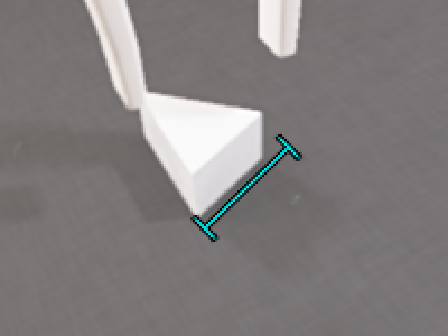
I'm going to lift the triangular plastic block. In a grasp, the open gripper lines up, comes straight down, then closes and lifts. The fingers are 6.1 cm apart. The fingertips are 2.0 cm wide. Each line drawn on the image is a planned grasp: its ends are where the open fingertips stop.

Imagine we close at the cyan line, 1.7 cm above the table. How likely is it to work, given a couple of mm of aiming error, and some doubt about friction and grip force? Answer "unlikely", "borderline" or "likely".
unlikely
